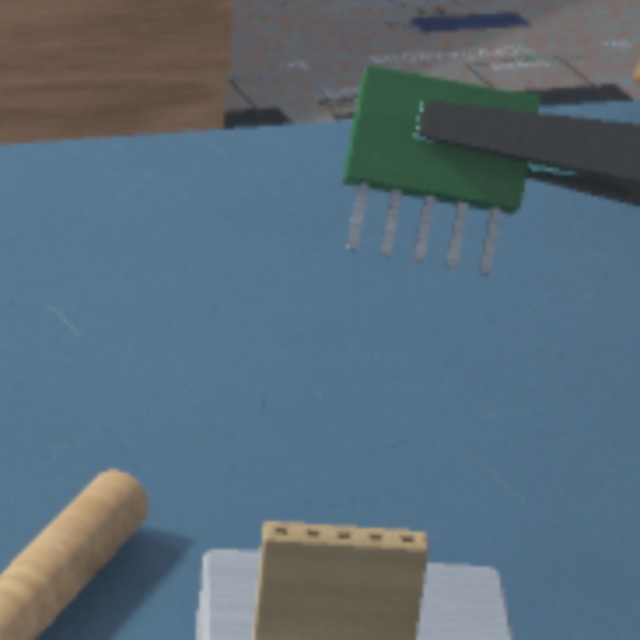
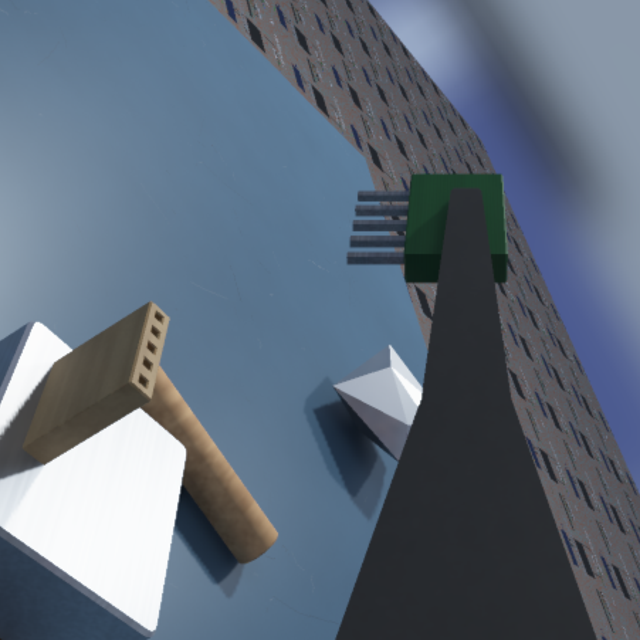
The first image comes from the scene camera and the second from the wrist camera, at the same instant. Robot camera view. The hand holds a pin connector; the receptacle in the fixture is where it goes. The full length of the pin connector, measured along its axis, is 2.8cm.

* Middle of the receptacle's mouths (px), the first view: [345, 534]
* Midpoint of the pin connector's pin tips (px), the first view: [418, 261]
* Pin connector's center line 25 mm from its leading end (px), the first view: [448, 100]
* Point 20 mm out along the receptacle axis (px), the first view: [358, 425]
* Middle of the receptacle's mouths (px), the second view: [151, 347]
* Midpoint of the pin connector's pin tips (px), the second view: [352, 225]
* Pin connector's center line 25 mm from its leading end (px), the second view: [490, 225]
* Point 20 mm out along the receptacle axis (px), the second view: [232, 297]
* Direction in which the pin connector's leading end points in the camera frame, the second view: [-1.00, 0.00, 0.00]
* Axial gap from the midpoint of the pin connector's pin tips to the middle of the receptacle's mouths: 50.0 mm
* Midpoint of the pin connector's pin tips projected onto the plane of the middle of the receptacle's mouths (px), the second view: [138, 358]
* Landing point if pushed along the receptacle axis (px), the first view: [382, 544]
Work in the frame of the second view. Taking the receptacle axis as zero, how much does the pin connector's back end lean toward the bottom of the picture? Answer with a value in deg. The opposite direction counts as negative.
+32
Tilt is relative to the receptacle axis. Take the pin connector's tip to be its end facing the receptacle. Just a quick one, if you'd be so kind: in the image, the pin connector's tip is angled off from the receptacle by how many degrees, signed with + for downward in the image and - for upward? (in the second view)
-32°
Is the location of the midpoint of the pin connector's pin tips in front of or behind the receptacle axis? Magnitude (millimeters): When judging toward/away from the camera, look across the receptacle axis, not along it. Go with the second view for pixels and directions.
In front, 6.1 mm
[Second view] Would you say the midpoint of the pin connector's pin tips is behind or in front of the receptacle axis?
In front
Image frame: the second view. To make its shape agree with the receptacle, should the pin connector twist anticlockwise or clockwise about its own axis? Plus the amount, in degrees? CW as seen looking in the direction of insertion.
0 degrees
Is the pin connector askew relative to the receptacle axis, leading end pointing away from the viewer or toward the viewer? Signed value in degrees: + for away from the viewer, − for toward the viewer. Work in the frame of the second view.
-9
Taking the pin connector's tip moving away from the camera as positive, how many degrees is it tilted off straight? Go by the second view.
-9°
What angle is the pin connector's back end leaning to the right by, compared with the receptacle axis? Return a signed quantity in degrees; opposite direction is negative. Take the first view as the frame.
+3
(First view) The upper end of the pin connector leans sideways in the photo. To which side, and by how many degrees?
Right, 3°
